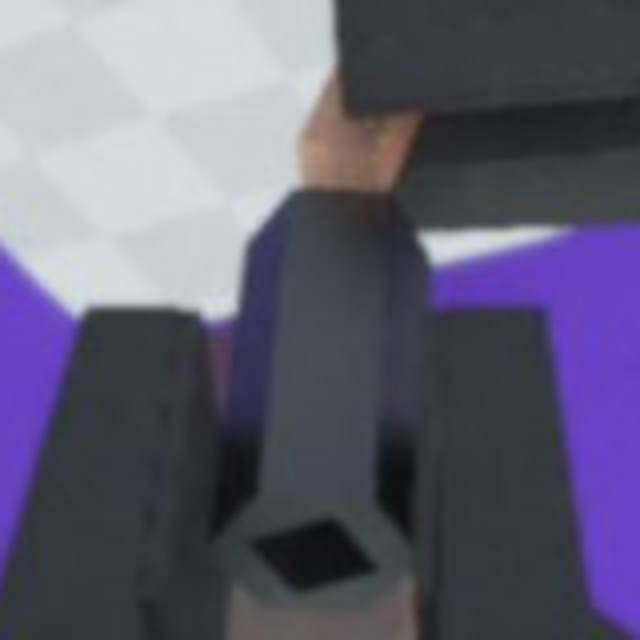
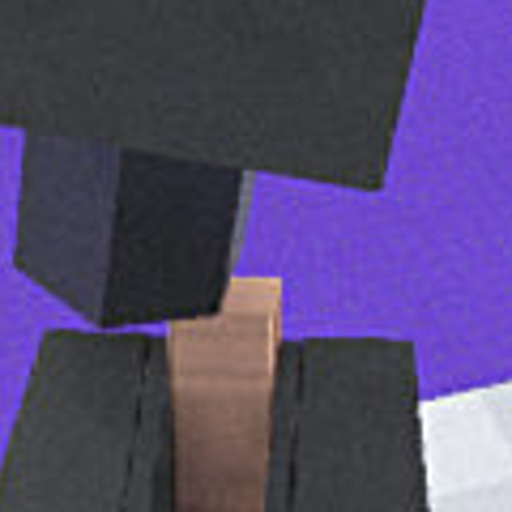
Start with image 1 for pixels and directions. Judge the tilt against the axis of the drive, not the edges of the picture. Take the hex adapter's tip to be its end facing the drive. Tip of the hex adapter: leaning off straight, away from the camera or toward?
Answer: Away
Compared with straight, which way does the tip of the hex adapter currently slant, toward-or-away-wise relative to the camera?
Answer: Away from the camera
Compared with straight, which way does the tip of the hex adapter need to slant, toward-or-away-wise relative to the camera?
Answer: Toward the camera
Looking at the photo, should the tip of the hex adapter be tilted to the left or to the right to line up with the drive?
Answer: To the right.
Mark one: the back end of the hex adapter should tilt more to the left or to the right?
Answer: left
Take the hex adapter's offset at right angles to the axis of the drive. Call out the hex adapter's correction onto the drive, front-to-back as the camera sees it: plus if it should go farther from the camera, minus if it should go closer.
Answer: -5.3 mm
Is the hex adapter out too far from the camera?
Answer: Yes
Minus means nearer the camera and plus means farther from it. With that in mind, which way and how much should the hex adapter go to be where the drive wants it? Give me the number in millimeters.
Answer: -5.3 mm
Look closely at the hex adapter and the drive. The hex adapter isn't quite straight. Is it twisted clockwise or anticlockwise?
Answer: anticlockwise
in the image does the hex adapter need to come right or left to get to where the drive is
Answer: left
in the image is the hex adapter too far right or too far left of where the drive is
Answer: too far right
